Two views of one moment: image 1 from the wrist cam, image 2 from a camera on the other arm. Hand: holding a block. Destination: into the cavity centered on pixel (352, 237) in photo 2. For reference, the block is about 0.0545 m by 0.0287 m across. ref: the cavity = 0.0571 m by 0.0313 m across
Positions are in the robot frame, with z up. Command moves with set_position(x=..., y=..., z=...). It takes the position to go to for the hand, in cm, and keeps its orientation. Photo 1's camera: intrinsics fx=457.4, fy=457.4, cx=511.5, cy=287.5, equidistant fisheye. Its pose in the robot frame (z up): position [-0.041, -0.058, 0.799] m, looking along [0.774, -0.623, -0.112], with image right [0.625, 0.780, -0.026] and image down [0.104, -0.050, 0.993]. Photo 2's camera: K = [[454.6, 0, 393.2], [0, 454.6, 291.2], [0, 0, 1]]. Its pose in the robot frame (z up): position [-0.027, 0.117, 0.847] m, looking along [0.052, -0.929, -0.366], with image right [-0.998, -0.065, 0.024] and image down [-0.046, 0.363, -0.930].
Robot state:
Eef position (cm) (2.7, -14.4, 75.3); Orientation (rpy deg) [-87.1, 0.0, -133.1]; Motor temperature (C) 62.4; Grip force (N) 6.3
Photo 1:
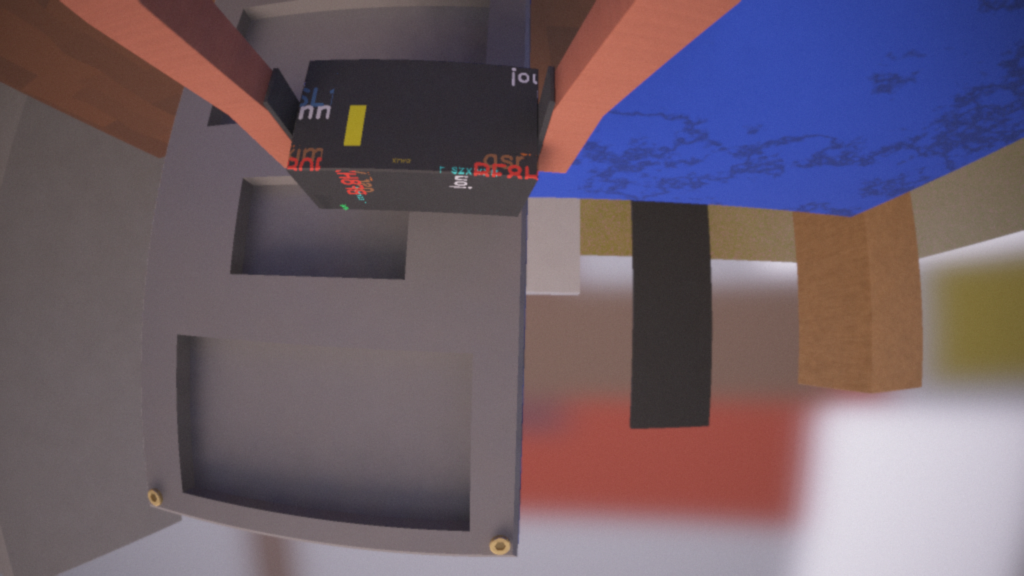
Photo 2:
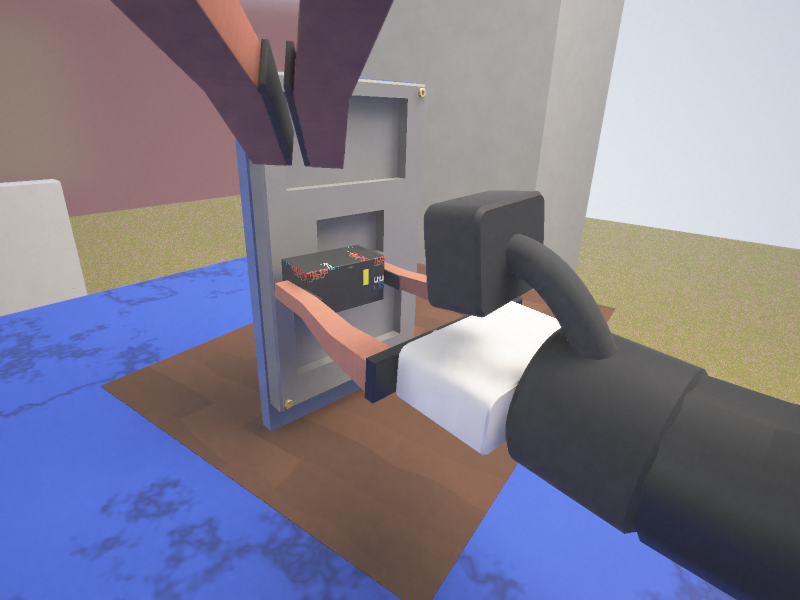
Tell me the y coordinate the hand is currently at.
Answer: -14.4
